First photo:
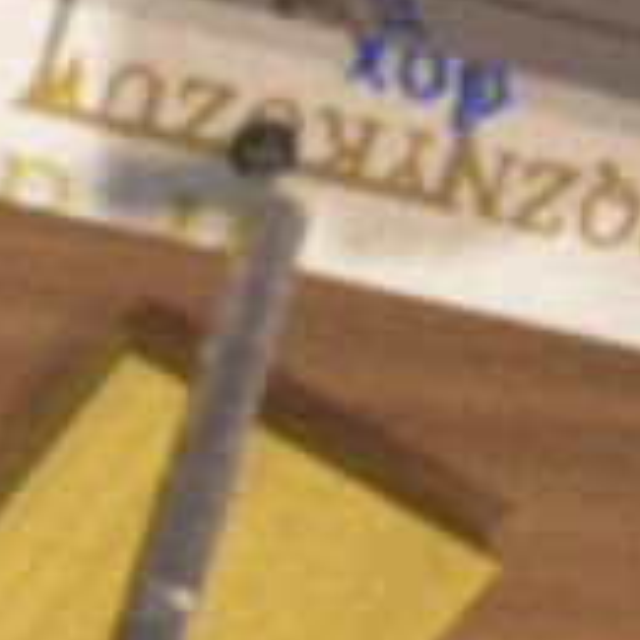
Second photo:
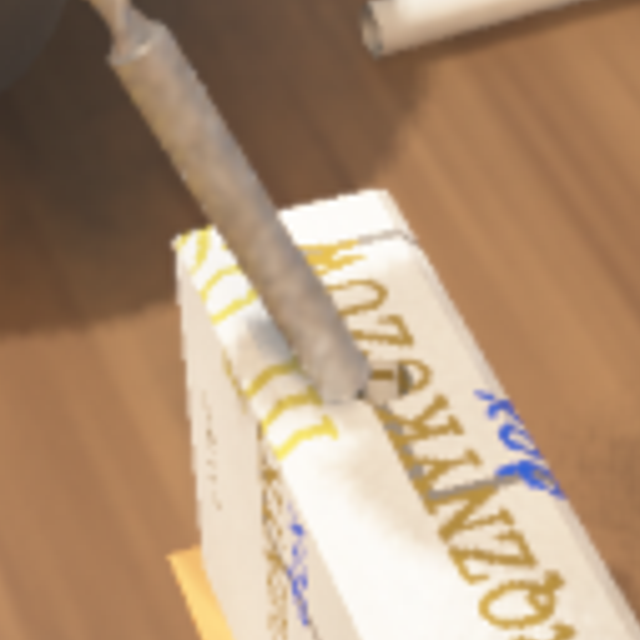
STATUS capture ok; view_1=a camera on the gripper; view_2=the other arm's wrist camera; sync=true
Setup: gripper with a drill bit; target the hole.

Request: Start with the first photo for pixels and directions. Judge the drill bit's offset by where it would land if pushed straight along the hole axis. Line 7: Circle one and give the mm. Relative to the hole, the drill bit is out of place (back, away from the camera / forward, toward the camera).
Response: Back, away from the camera, 3 mm

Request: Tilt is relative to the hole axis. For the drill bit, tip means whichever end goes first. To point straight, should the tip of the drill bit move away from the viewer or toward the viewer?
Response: away

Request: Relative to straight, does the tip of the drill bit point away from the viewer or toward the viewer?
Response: toward

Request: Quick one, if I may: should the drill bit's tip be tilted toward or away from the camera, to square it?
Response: Away

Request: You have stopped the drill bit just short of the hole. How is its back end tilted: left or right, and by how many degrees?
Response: Left, 24°

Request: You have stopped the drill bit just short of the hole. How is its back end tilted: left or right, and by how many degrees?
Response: Left, 24°

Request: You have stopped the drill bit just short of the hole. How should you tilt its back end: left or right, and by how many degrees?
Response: Right, 24°
